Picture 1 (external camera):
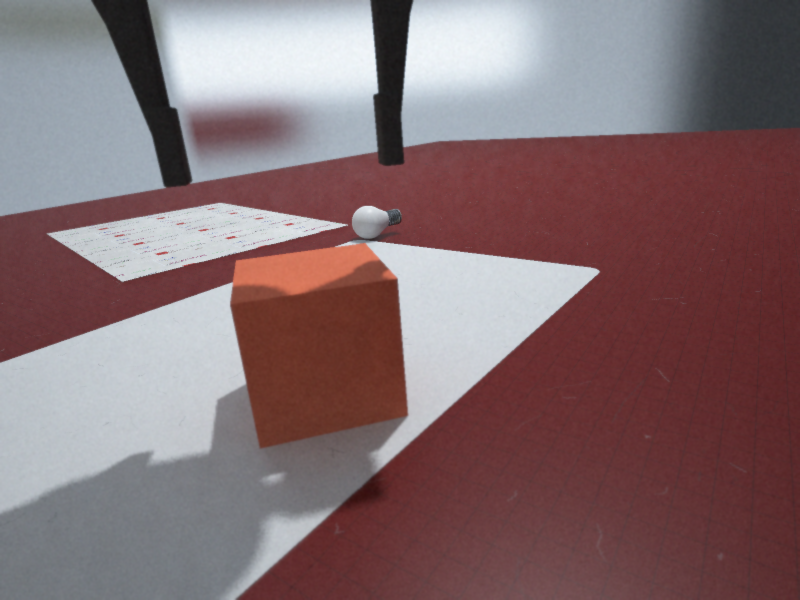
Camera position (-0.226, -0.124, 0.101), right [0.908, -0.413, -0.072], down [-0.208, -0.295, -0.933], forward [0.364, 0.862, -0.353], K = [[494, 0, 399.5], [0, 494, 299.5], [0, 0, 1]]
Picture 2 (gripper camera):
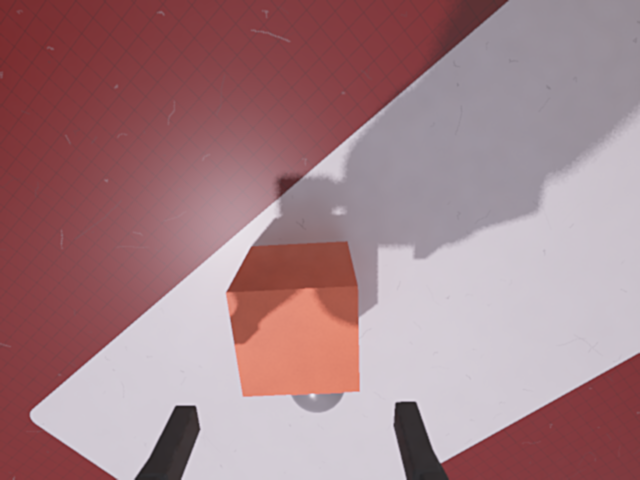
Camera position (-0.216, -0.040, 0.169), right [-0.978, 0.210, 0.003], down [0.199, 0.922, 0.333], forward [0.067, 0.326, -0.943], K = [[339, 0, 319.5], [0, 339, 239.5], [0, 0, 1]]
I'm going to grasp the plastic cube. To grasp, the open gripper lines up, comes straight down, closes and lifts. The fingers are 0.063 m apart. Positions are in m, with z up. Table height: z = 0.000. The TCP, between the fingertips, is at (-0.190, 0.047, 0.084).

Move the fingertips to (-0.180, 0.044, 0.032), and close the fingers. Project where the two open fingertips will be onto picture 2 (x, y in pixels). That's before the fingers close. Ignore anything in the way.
(213, 322) and (347, 320)

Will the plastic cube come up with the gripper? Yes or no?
No
